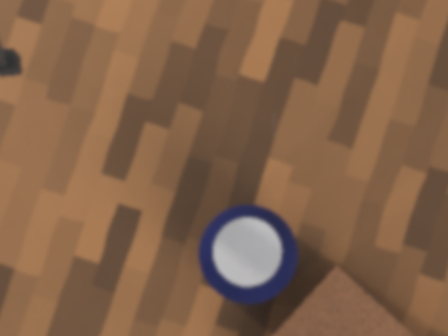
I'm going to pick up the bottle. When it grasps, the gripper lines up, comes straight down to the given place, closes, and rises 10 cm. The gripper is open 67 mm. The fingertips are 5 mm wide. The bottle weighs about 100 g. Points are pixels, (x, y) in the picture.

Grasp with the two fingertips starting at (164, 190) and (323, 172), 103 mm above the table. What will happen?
The fingers miss it, and close on air.
